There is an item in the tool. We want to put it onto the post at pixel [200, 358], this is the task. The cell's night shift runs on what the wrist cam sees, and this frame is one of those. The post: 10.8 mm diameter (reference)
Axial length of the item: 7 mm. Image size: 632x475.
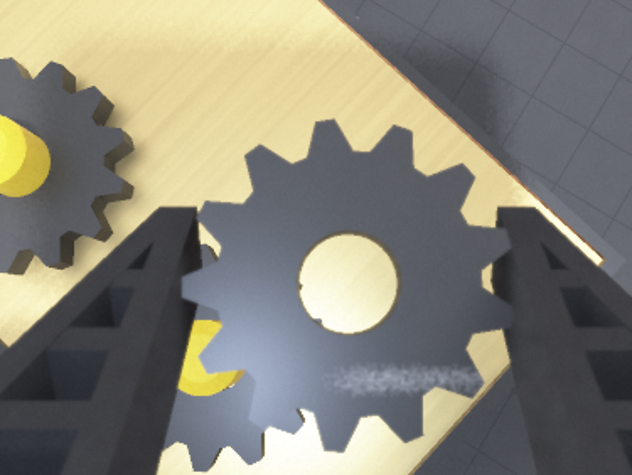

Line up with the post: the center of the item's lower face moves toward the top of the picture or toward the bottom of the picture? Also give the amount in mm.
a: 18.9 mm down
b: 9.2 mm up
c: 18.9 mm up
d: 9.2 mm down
d

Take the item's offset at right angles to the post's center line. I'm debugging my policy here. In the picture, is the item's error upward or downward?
Upward

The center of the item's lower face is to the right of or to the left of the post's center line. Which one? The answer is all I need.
right

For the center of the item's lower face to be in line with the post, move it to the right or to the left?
left
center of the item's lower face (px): [348, 283]
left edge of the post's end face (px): [176, 358]
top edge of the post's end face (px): [200, 334]
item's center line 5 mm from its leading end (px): [348, 282]
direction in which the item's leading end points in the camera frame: [-0.02, 0.10, 0.99]

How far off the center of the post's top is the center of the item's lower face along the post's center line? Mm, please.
Can't tell exactly from nearly end-on: about 20 to 34 mm. A side view would settle it.
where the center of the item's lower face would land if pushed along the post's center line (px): [347, 293]
